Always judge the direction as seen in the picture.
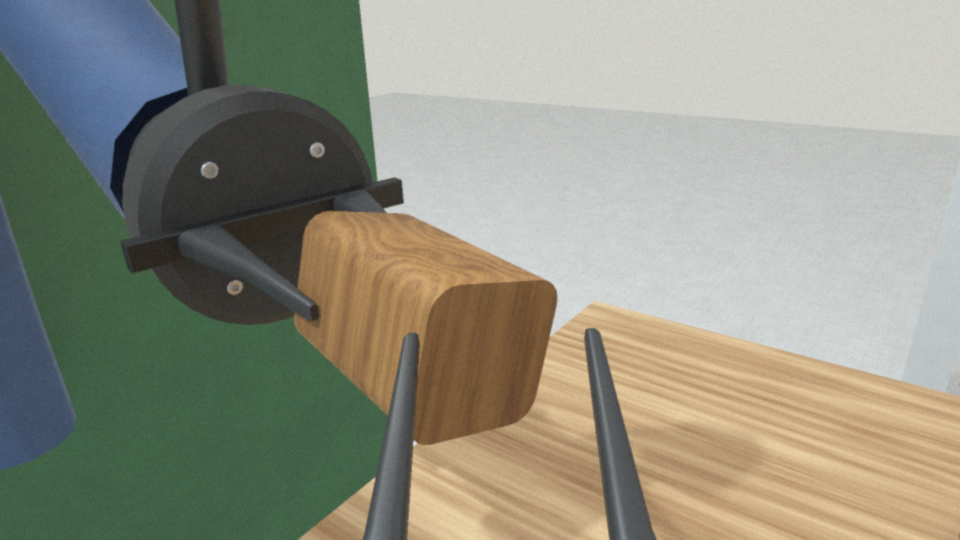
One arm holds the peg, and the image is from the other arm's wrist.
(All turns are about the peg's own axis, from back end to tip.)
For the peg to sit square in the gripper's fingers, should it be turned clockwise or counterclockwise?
Counterclockwise
